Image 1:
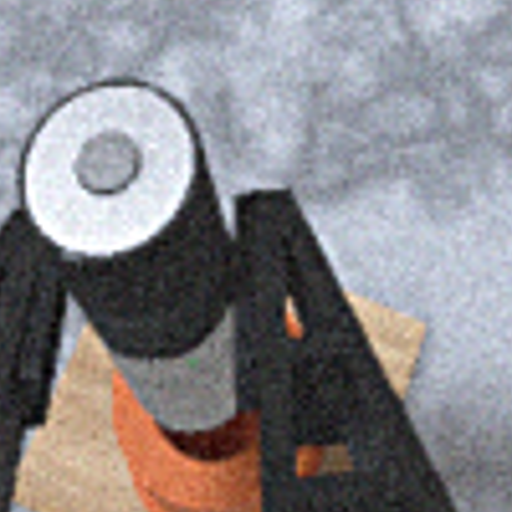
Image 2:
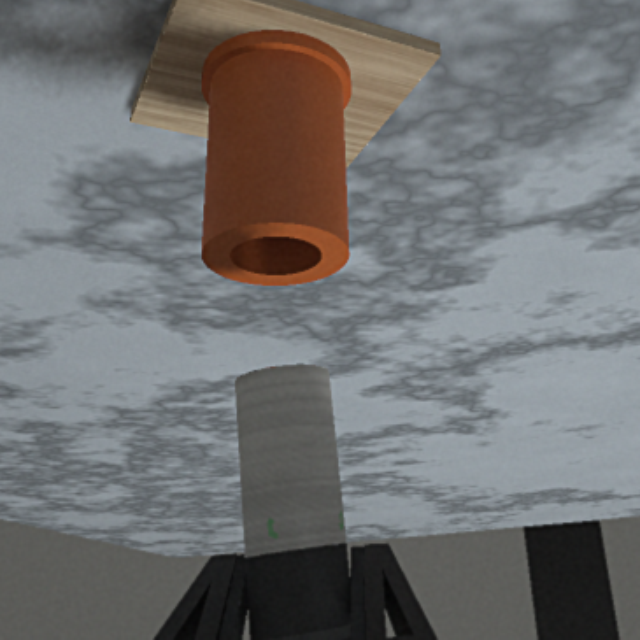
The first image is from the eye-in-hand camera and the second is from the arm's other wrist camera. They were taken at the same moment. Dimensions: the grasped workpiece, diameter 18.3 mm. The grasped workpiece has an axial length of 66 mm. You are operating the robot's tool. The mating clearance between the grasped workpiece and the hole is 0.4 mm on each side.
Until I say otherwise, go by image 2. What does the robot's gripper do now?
Swing the grasped workpiece's tail end 5 degrees to the left and 4 degrees nearer to the camera, pivoting on its tip. Shift the grasped workpiece 1 mm to the left. Then push it straight in.
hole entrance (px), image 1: [213, 389]
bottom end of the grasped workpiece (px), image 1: [195, 355]
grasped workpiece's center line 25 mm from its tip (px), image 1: [168, 296]
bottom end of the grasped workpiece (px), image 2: [282, 375]
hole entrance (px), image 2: [276, 256]
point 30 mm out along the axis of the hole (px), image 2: [275, 397]
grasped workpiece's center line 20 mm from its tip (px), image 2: [290, 480]
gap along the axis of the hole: 26 mm
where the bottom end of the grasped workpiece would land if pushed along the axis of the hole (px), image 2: [282, 256]
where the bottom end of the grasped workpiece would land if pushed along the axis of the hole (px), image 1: [205, 389]
